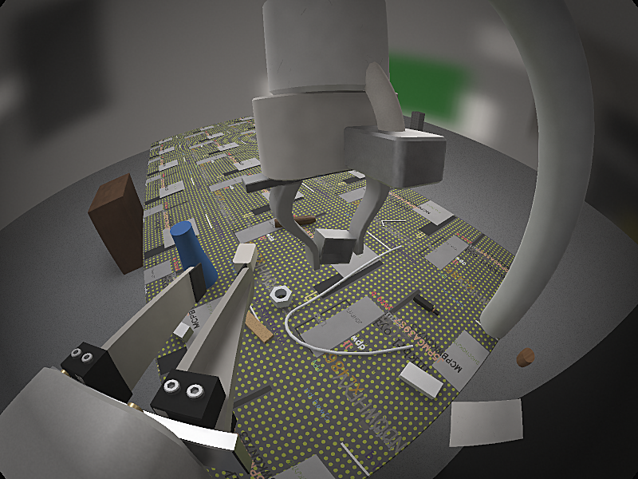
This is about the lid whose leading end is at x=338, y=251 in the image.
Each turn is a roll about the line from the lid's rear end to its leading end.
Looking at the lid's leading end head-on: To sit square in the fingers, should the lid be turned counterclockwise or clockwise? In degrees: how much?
Counterclockwise, 19°
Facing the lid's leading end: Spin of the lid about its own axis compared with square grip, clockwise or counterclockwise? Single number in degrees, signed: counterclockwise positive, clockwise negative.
-19
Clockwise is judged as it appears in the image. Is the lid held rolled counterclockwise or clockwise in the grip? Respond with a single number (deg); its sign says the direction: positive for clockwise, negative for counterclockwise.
19
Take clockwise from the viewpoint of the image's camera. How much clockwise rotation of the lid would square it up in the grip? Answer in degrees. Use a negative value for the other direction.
-19
